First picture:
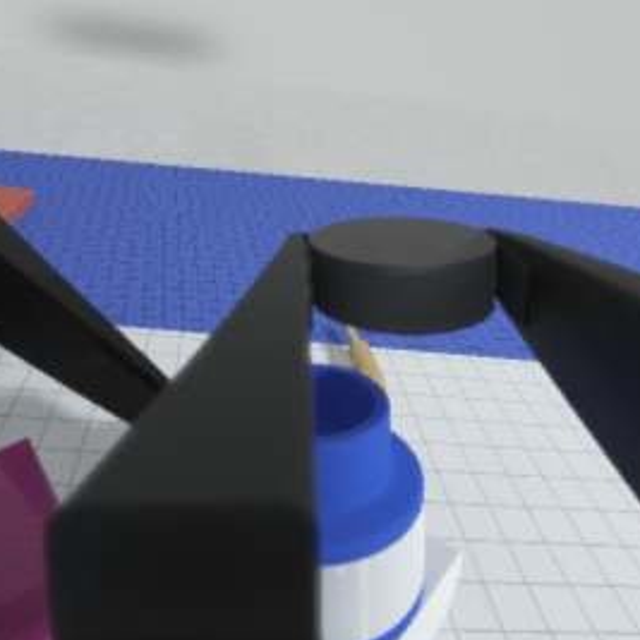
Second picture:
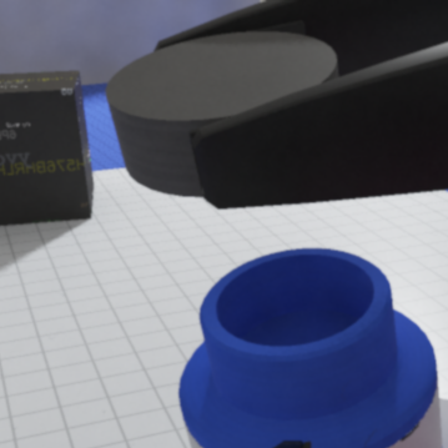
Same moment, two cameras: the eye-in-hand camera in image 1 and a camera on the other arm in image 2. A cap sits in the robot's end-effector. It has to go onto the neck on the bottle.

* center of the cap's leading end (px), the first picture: (400, 297)
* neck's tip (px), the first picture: (311, 398)
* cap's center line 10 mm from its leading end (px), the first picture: (400, 257)
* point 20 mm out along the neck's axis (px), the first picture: (310, 319)
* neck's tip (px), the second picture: (294, 297)
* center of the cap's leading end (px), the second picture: (235, 144)
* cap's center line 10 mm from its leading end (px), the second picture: (226, 96)
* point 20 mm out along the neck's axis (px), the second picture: (279, 206)
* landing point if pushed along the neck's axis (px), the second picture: (255, 247)
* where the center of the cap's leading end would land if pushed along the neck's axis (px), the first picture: (400, 390)
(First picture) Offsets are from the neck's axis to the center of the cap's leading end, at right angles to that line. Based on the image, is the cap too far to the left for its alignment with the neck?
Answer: No
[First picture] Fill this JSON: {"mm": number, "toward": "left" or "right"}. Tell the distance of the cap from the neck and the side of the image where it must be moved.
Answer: {"mm": 21.4, "toward": "left"}
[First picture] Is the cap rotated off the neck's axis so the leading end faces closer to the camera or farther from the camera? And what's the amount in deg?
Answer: 0°
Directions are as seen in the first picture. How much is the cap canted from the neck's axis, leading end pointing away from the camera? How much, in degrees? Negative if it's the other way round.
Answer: 0
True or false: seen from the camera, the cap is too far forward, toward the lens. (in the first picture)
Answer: False
